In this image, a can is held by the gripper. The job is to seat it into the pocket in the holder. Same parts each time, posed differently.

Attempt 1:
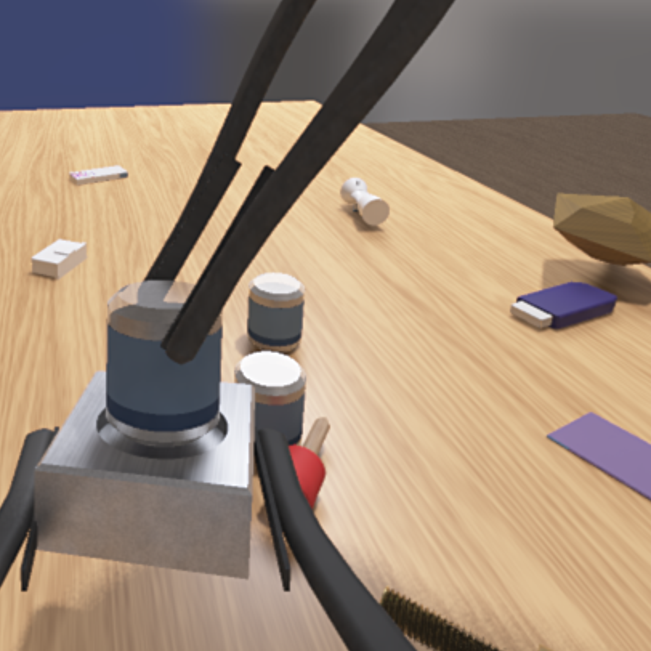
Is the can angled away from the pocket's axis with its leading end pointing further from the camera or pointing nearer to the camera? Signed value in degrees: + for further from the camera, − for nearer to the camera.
0
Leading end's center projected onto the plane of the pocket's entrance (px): [162, 422]
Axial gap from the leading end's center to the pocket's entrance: 0 mm

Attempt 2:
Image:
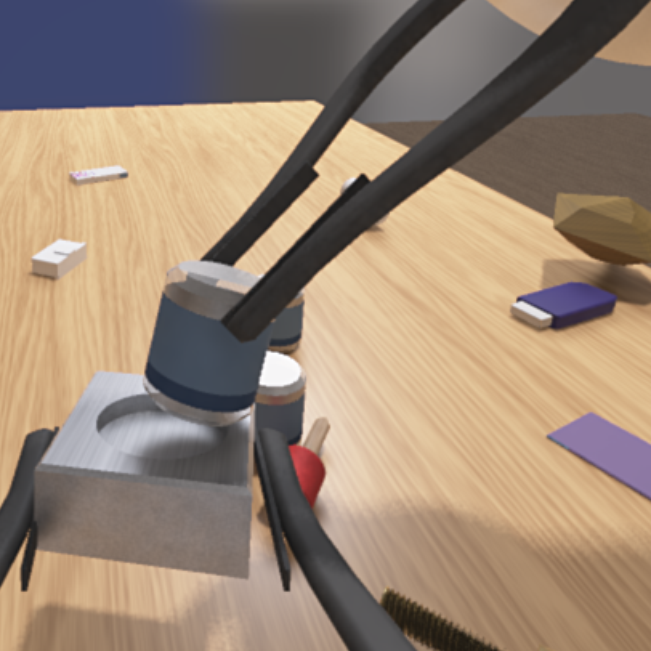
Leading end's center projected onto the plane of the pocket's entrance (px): [194, 420]
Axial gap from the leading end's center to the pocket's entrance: 4 mm

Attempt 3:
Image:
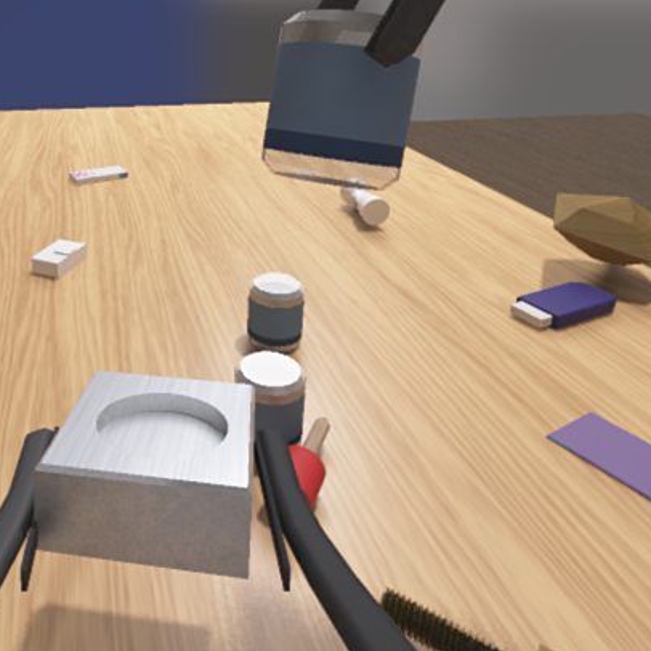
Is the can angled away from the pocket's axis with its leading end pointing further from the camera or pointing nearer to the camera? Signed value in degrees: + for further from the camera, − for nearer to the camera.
-2
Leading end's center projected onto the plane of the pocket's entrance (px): [310, 466]
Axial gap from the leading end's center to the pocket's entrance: 51 mm

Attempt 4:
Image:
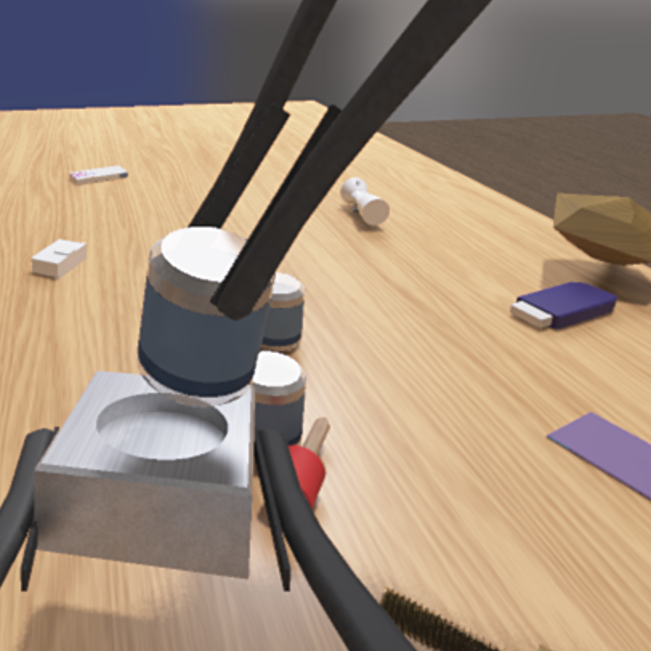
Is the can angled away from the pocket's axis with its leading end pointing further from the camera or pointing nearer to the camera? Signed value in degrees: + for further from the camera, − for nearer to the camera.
16
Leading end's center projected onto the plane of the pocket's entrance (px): [191, 432]
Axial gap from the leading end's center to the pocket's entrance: 12 mm

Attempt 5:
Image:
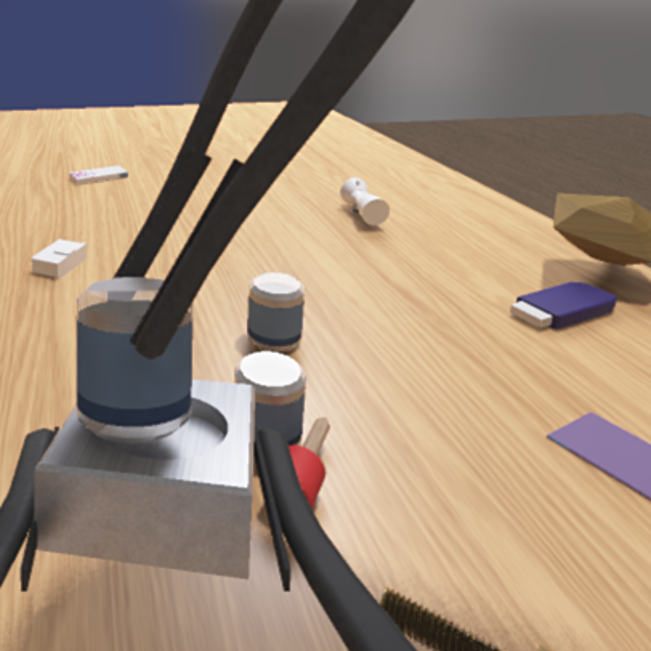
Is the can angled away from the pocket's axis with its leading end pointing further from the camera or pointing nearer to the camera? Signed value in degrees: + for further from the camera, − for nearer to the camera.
-2
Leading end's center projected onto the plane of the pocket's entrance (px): [133, 425]
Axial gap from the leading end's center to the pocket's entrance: 1 mm

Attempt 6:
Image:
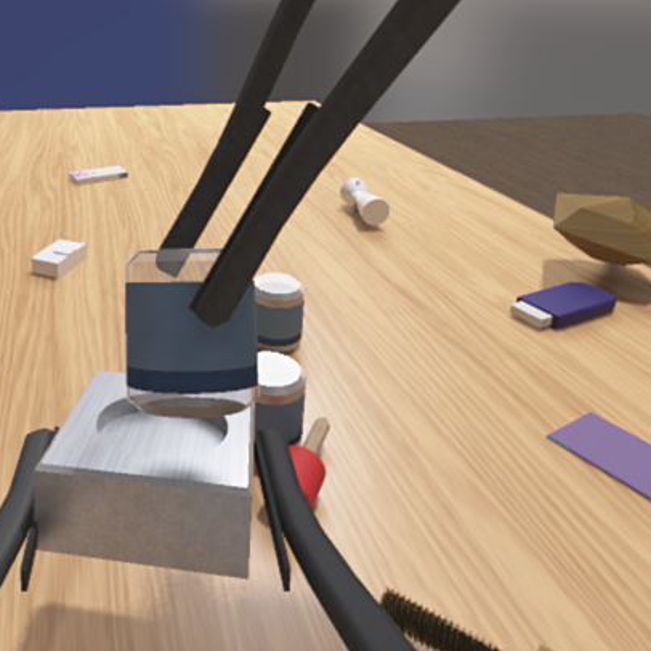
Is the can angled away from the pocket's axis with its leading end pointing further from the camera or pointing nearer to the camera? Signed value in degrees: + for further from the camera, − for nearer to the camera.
-16
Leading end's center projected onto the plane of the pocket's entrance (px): [190, 473]
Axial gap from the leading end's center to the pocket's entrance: 12 mm

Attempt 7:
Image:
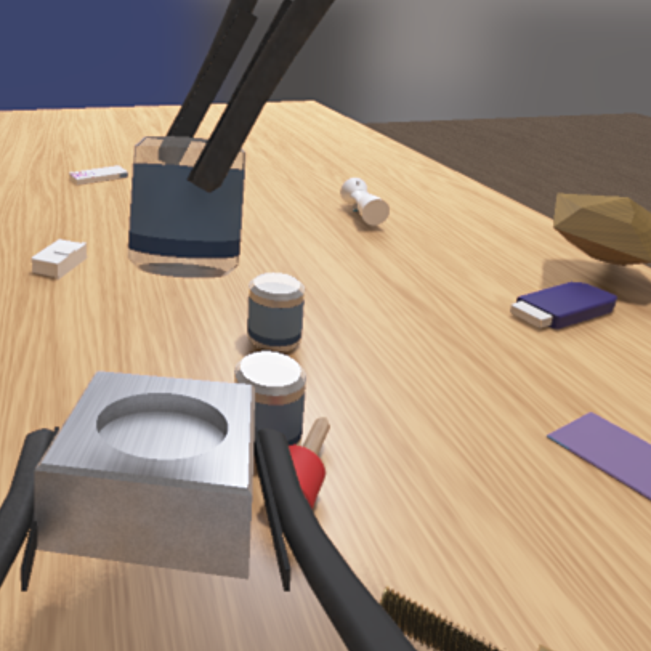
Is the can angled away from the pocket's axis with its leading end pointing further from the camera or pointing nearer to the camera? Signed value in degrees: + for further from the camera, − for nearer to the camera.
-6
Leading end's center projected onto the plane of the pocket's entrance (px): [178, 410]
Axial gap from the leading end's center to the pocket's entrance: 30 mm

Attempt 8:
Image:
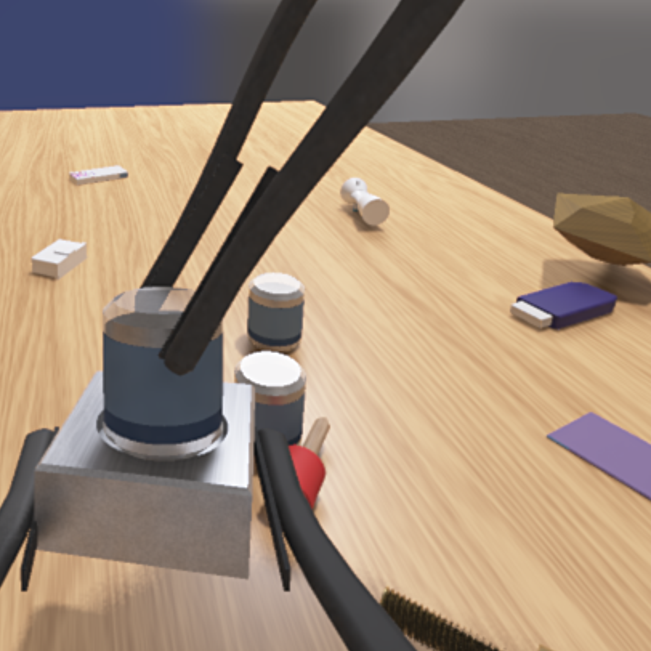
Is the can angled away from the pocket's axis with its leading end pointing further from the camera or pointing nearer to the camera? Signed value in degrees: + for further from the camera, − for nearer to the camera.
-2
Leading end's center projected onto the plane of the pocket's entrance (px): [162, 438]
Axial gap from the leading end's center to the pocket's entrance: 1 mm
